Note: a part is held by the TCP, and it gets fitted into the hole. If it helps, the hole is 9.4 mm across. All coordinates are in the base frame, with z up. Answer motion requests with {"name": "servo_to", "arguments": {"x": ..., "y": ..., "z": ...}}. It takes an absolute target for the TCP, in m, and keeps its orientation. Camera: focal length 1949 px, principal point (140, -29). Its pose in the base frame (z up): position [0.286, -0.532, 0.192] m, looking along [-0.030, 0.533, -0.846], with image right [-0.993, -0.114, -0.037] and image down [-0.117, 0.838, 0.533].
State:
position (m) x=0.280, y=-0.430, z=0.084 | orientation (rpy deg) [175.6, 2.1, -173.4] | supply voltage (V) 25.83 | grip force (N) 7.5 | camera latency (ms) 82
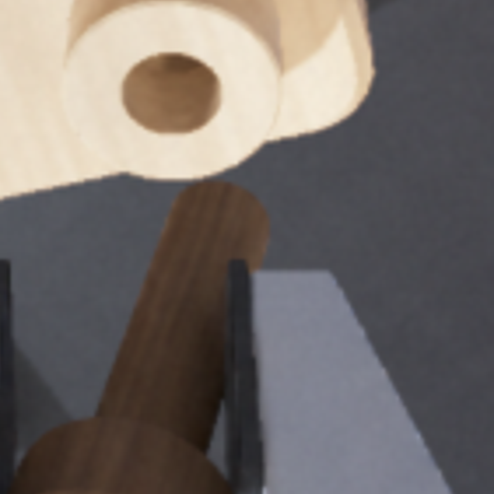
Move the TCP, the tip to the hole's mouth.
{"name": "servo_to", "arguments": {"x": 0.284, "y": -0.430, "z": 0.066}}
